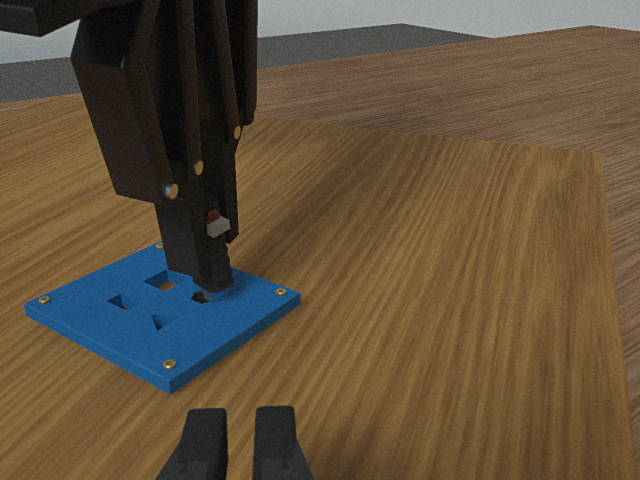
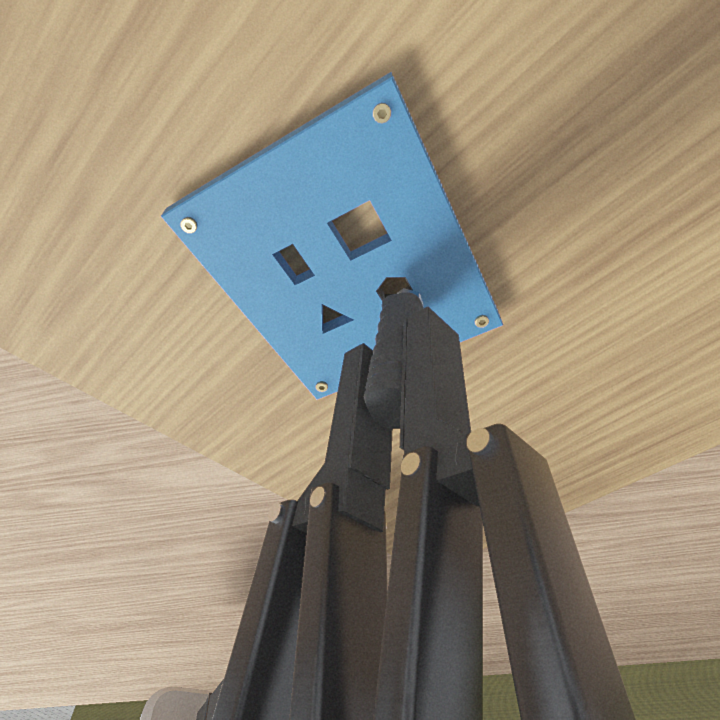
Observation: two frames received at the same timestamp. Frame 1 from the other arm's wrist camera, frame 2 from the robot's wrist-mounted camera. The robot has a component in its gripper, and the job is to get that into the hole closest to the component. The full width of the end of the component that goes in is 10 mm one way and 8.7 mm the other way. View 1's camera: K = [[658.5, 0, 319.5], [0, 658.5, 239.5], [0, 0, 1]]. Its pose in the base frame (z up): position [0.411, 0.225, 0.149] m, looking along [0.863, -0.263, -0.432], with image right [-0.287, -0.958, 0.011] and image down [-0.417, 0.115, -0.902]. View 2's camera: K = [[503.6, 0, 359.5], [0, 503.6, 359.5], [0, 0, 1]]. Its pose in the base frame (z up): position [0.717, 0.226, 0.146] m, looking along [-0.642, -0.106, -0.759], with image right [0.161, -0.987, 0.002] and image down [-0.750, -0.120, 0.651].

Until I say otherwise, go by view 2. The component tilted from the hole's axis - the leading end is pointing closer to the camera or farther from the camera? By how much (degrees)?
Closer, 3°
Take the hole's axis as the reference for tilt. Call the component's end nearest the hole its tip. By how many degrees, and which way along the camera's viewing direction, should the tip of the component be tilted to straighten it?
3° away from the camera
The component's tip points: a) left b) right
b
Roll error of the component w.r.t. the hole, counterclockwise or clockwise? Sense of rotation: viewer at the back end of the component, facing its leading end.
Clockwise
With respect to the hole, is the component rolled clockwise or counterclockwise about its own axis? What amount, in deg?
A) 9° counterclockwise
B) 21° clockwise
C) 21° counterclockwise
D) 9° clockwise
D
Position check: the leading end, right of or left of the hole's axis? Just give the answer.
Right
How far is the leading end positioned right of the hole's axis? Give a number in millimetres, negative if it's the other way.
3.5
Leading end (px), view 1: [216, 295]
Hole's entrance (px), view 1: [204, 296]
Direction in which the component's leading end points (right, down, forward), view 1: [0.09, 0.83, 0.55]
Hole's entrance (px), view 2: [394, 291]
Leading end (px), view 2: [407, 300]
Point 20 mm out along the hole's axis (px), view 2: [398, 332]
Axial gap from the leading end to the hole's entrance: 0.9 mm
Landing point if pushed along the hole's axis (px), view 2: [407, 299]
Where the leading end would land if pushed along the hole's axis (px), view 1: [216, 297]
